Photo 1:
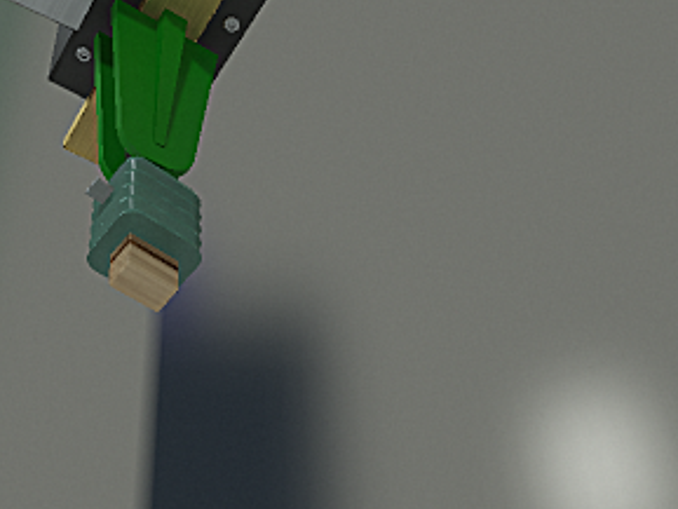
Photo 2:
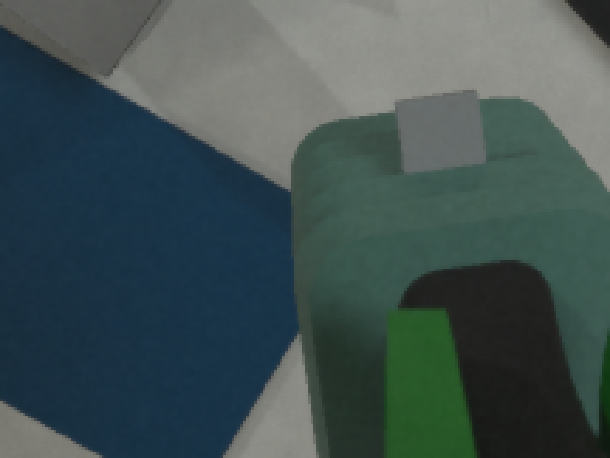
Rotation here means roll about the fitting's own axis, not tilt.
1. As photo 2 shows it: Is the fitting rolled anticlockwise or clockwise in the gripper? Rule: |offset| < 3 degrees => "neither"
anticlockwise
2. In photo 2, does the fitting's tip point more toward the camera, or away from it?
away
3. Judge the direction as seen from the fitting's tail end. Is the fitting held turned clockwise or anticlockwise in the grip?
anticlockwise
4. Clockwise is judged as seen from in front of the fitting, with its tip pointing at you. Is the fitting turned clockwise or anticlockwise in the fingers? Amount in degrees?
clockwise, 7 degrees
